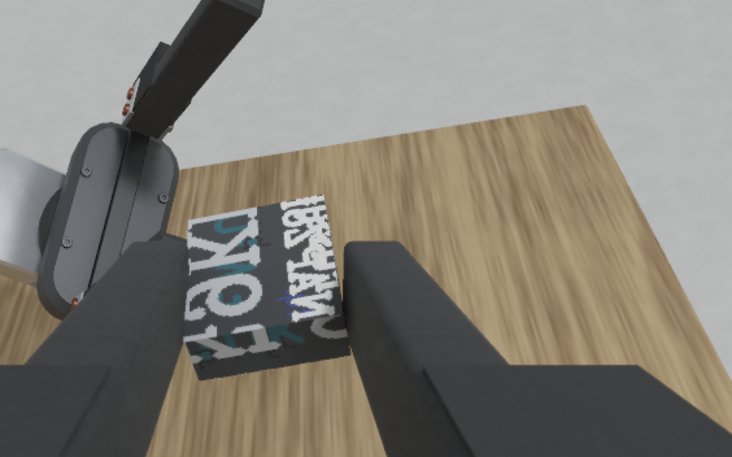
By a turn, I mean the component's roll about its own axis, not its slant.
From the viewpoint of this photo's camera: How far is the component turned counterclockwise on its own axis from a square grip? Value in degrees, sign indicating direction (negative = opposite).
11.5

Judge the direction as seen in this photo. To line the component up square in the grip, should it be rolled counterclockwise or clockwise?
Clockwise

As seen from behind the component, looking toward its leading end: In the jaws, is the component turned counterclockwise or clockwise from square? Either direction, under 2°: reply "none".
Counterclockwise
